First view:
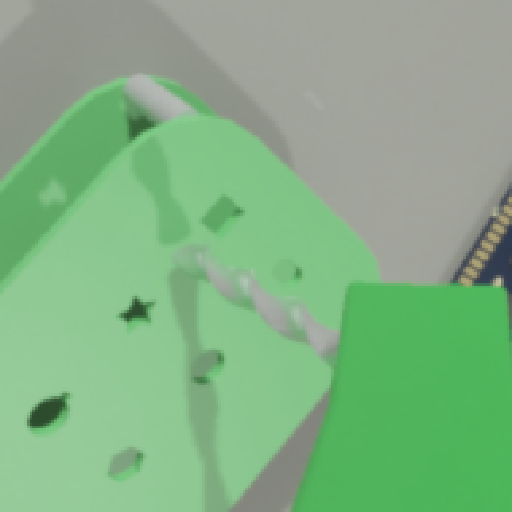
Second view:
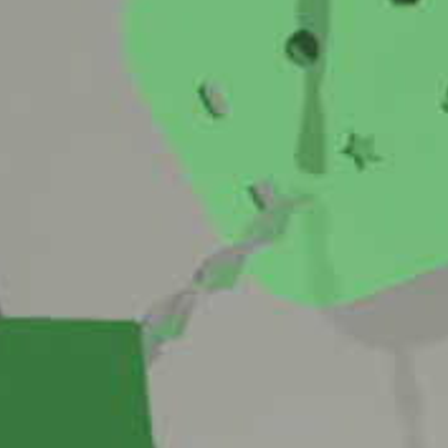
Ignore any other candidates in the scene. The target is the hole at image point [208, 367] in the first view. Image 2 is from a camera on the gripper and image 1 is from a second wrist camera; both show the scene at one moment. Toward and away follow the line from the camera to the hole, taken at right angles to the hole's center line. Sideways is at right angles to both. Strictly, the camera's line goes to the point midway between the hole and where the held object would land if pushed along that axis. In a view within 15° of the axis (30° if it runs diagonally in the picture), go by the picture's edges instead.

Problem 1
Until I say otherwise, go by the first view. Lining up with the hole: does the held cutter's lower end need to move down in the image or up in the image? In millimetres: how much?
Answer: 9.5 mm down
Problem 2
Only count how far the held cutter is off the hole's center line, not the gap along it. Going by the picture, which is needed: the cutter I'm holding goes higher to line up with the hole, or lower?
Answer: lower
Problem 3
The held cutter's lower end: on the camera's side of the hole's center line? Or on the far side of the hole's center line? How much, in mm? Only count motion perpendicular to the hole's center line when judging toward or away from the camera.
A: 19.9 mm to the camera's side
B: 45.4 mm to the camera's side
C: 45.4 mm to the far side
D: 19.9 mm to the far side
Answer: A
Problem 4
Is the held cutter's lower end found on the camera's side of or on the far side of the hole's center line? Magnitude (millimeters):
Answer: 19.9 mm to the camera's side
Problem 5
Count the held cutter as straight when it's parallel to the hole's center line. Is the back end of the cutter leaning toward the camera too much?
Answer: Yes
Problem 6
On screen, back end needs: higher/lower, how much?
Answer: Lower, 5.0°
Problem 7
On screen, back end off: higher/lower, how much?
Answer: Higher, 5.0°
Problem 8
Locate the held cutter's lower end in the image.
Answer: [186, 252]
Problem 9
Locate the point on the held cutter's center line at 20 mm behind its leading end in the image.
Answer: [256, 295]
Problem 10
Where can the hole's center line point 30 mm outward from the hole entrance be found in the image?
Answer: [313, 474]
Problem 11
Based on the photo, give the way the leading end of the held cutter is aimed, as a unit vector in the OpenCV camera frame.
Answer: [-0.60, -0.15, 0.78]
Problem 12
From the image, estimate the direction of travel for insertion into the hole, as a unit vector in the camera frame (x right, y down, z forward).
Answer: [-0.60, -0.29, 0.75]
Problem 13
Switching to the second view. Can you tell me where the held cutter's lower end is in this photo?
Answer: [302, 197]
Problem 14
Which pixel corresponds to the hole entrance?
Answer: [301, 47]
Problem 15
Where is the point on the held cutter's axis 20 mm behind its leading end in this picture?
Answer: [231, 263]
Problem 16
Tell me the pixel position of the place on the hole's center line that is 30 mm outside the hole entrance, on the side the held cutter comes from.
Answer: [188, 101]
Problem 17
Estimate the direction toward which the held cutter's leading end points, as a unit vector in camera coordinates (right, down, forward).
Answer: [0.62, -0.39, 0.68]
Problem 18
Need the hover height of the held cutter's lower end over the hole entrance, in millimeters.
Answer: 2.3
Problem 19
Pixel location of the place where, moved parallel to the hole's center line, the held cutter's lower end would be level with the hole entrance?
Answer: [310, 192]
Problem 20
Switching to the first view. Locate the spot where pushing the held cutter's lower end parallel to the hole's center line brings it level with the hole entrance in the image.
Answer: [179, 246]
